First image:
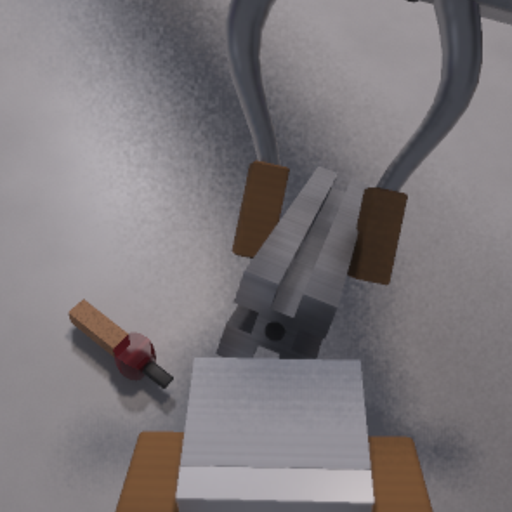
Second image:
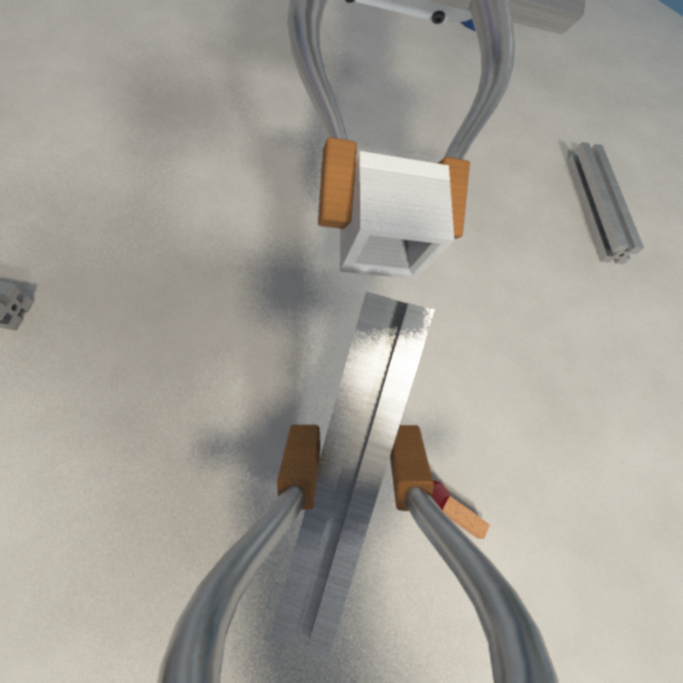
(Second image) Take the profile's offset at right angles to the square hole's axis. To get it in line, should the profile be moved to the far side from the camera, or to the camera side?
To the far side from the camera, 2.7 mm.
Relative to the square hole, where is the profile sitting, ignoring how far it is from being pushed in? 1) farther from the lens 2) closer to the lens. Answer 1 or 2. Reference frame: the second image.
2
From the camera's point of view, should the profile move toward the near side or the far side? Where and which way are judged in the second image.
Toward the far side.
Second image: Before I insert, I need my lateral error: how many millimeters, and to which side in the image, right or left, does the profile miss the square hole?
1.6 mm, right
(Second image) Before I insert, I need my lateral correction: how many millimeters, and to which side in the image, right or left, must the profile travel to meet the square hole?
1.6 mm, left
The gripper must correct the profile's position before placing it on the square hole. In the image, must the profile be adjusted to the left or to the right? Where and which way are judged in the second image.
To the left
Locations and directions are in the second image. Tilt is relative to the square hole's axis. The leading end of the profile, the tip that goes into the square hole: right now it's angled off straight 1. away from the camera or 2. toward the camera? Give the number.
2
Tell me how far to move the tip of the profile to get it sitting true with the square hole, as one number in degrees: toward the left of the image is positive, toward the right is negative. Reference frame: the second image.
18.0°
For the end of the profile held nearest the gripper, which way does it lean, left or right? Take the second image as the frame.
left
